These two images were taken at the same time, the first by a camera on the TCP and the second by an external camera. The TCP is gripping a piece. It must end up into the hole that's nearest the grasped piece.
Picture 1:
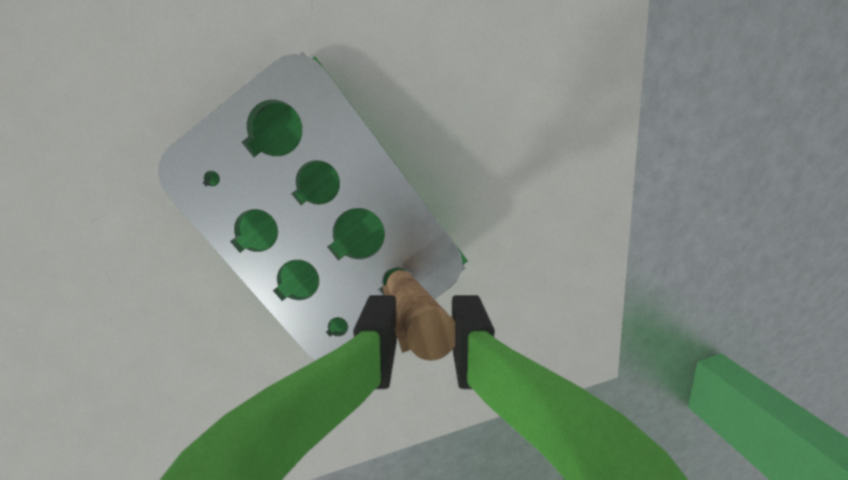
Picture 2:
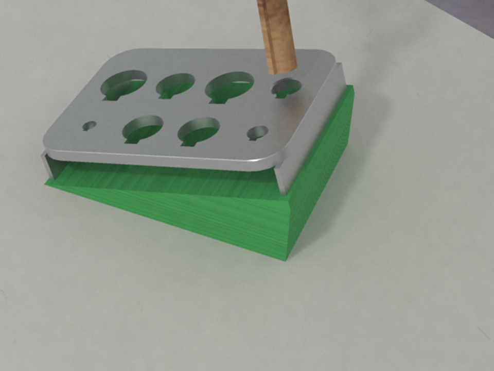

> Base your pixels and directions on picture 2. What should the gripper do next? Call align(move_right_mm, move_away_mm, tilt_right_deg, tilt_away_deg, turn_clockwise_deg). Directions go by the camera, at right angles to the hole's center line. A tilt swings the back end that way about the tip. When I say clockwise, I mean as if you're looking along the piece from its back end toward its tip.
align(-1.3, -2.8, -4, -9, -21)
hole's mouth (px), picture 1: x=397, y=282
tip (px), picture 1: x=400, y=284
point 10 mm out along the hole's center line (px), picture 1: x=396, y=287
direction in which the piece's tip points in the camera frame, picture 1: [-0.17, -0.04, 0.98]
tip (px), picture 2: x=283, y=68
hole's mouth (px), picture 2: x=286, y=86
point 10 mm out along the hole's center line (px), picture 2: x=282, y=71
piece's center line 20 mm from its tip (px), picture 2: x=278, y=34
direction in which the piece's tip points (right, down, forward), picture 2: [0.16, 0.88, 0.44]
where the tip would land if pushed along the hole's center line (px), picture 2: x=287, y=83
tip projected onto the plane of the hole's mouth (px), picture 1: x=401, y=279
